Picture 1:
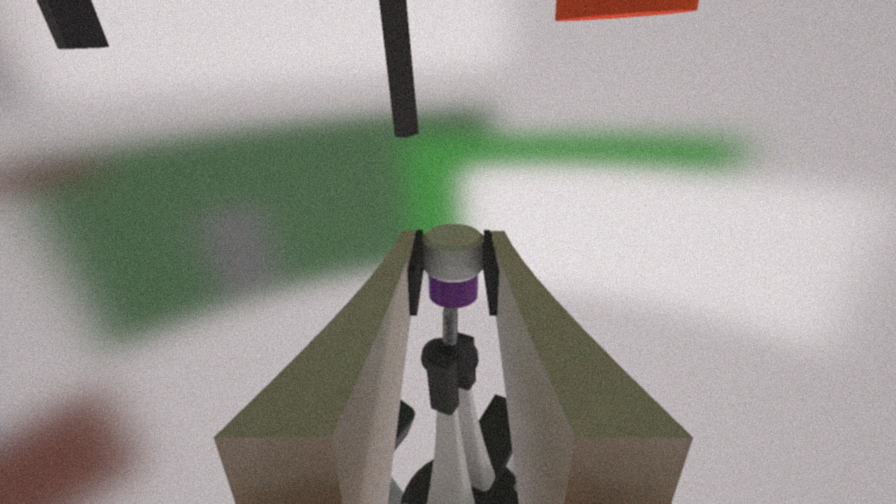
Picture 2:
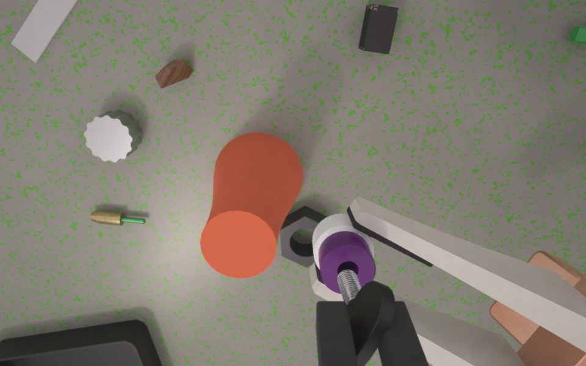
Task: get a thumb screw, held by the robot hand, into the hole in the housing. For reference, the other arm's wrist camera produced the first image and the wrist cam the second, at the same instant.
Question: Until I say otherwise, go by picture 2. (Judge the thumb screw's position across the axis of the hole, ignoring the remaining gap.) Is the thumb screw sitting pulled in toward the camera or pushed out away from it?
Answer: Pulled in toward the camera, 2 mm.
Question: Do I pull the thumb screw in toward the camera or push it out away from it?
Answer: Push it out away from the camera, 2 mm.
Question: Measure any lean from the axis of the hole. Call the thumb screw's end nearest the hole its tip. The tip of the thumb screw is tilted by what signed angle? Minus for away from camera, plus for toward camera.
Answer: +2°
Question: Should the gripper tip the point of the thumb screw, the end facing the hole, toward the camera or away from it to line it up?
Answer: Away from it
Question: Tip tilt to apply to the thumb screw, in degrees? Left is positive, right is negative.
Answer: -4°
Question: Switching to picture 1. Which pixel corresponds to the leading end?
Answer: (450, 309)
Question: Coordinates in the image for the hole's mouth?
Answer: (453, 295)
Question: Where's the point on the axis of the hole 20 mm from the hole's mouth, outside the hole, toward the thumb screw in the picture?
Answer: (453, 339)
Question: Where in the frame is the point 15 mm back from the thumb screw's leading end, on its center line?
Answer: (449, 343)
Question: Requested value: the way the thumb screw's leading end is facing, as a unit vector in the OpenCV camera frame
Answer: [0.01, -0.92, -0.39]
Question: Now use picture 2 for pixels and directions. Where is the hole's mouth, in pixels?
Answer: (348, 271)
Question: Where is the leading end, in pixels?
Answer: (346, 277)
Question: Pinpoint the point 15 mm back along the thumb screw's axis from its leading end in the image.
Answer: (357, 308)
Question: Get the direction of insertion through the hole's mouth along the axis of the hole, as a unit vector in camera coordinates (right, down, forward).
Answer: [0.00, -0.31, 0.95]
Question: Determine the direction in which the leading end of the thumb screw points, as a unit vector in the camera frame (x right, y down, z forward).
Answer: [-0.07, -0.33, 0.94]
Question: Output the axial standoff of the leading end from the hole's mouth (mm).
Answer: 8
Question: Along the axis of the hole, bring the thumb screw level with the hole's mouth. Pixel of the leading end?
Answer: (343, 265)
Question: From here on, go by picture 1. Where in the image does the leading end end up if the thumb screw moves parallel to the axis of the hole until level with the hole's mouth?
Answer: (450, 291)
